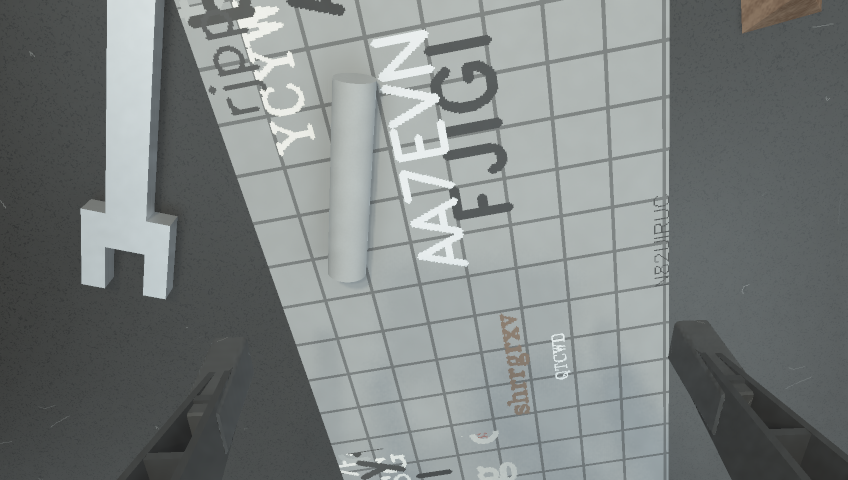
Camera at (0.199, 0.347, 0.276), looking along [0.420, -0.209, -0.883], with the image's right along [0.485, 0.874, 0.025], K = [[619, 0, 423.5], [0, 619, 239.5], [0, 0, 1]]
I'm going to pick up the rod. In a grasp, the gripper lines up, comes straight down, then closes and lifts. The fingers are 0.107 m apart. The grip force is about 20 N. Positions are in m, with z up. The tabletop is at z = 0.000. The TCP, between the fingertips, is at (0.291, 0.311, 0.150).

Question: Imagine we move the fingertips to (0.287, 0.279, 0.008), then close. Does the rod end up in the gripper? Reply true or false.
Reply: true

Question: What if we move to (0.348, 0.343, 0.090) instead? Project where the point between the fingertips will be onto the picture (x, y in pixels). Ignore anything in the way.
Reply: (597, 318)

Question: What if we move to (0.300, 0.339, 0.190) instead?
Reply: (627, 448)
